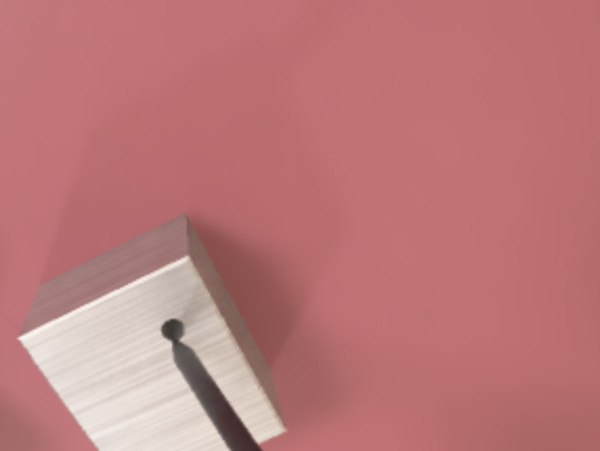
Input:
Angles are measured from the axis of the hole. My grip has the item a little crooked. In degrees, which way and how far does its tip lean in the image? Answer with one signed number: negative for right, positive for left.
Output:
18.8°
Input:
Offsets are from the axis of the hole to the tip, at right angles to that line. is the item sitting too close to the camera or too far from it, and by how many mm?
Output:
too far from the camera, 1.6 mm
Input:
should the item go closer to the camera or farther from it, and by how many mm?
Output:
closer to the camera, 1.6 mm
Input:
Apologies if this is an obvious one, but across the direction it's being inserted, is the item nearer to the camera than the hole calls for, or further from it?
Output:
further
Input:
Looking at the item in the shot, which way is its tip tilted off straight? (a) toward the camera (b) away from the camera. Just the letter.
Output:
a
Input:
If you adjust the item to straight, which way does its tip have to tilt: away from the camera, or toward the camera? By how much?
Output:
Away from the camera, 4.8 degrees
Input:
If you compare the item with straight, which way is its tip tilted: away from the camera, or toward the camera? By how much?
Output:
Toward the camera, 4.8 degrees
